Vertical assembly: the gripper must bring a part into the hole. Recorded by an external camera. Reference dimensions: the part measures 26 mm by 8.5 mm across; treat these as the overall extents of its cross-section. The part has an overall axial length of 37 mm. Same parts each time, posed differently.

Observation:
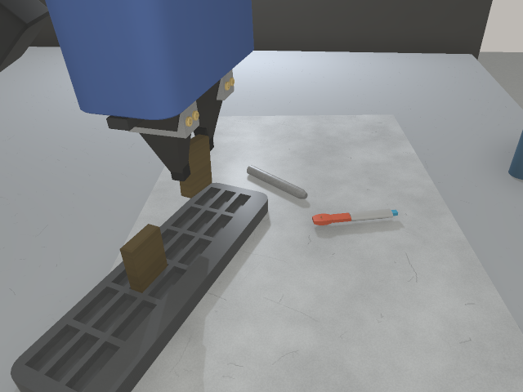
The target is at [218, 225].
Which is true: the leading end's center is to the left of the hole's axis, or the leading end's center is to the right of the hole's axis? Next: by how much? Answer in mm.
Left, 12.1 mm
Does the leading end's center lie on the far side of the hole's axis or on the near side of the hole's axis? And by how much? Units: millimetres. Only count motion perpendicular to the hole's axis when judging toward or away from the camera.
Far side, 8.6 mm

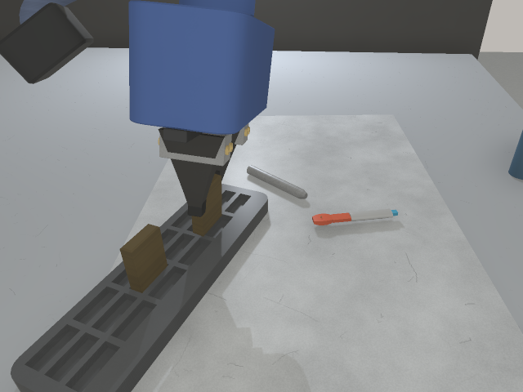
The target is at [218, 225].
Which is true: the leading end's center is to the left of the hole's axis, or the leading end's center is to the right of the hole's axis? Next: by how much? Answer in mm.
Left, 7.6 mm
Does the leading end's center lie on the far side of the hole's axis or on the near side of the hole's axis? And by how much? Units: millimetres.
Near side, 2.7 mm

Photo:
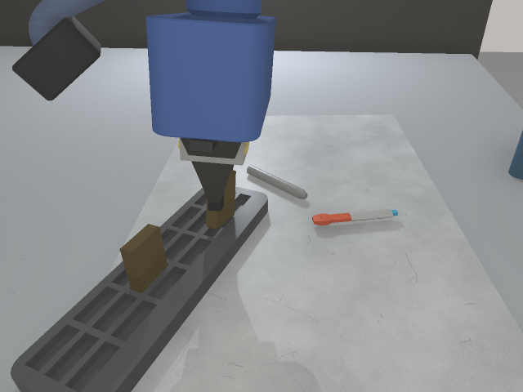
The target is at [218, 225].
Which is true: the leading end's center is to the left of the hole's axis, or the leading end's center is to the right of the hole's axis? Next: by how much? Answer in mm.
Right, 1.9 mm
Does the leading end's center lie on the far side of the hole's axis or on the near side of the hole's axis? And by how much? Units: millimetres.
Far side, 1.8 mm

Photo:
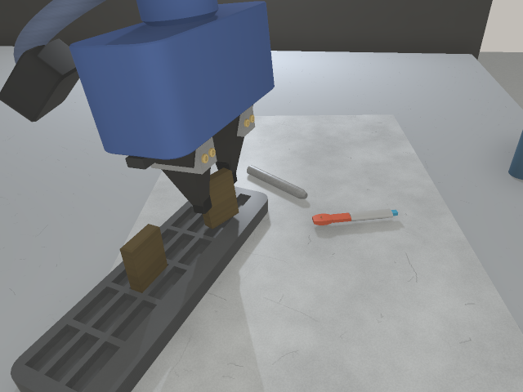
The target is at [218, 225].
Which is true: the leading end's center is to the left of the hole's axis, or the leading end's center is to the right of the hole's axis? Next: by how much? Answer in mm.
Right, 3.3 mm
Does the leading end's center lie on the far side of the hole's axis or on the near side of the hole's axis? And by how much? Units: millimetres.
Far side, 4.2 mm
